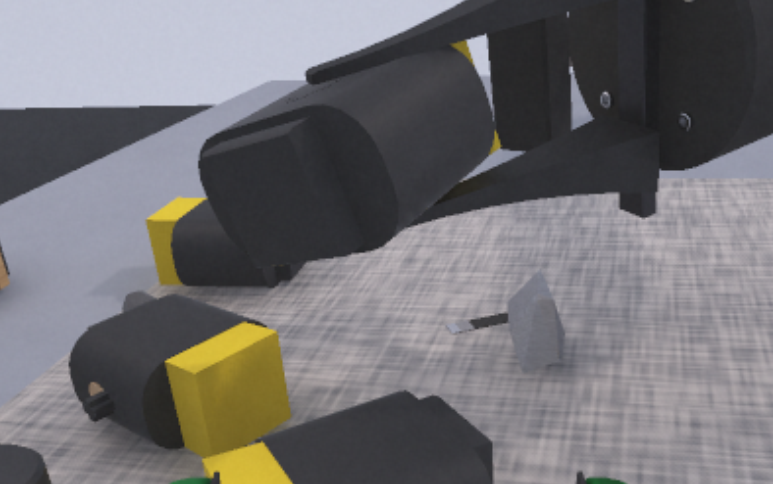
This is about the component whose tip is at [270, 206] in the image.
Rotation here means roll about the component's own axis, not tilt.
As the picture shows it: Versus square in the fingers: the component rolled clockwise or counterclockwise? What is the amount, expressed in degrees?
15 degrees counterclockwise
